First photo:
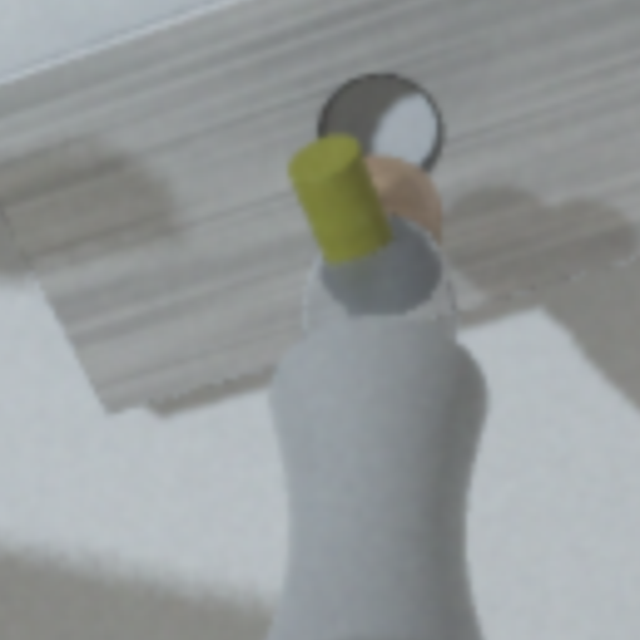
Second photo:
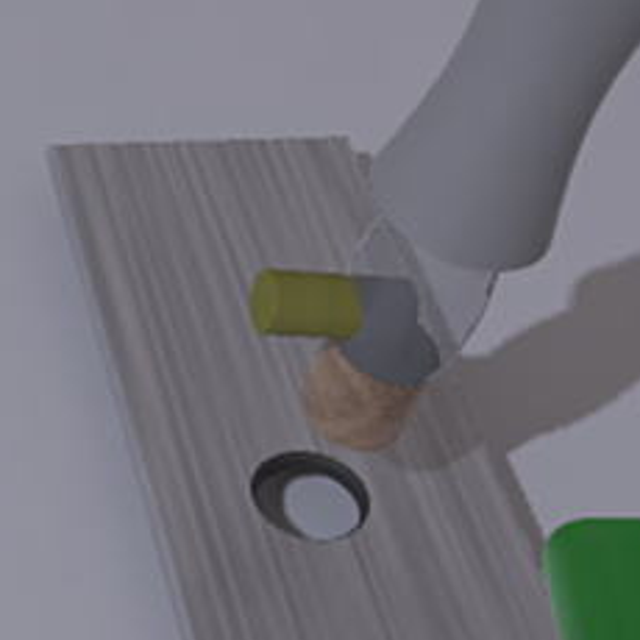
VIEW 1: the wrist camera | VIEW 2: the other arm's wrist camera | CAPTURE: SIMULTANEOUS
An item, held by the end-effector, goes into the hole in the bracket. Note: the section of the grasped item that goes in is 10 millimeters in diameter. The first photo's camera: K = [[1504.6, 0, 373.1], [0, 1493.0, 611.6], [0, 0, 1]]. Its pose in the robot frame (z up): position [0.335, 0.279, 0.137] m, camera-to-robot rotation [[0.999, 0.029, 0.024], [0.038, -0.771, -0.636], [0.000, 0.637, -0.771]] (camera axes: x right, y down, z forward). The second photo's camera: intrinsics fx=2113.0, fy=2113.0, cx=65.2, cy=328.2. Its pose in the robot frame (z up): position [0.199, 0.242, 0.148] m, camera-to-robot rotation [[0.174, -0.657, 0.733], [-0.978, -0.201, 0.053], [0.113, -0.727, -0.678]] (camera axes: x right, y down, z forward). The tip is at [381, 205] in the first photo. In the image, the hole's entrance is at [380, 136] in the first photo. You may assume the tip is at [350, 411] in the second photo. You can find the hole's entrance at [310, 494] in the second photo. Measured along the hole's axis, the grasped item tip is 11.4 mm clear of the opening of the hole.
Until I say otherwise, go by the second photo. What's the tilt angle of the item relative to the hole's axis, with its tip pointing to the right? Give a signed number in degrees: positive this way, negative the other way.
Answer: -9

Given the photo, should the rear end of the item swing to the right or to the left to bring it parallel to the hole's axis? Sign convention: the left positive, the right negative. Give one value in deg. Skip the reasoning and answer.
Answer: 9

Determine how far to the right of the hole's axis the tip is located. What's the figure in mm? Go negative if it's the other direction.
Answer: 1

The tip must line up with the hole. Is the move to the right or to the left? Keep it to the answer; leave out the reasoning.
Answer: Left
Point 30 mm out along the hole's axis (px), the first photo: [381, 293]
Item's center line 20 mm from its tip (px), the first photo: [379, 354]
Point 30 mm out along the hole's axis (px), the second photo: [379, 253]
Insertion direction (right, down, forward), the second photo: [-0.11, 0.73, 0.68]
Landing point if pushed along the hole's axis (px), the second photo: [325, 497]
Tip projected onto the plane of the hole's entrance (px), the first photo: [380, 151]
